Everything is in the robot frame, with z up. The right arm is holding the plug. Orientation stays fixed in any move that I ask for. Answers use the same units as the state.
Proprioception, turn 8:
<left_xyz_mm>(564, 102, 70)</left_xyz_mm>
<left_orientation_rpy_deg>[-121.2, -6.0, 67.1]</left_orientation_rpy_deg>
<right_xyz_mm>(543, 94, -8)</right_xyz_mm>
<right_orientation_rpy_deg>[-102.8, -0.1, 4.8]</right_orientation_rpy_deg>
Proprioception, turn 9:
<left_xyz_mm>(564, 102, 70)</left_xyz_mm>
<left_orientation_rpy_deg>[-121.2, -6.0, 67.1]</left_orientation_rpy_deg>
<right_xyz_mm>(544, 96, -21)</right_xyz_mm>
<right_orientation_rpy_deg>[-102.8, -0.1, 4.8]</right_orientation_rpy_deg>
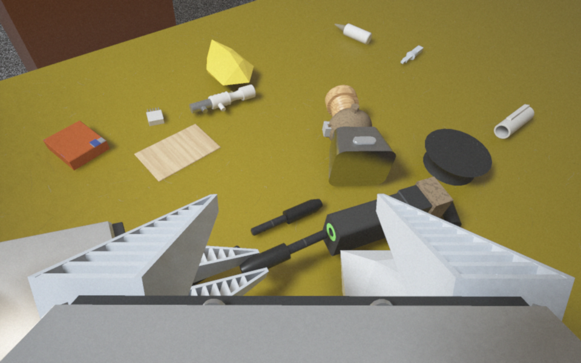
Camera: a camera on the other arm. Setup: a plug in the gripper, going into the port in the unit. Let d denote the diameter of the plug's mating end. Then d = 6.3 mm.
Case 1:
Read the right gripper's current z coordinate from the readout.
-21
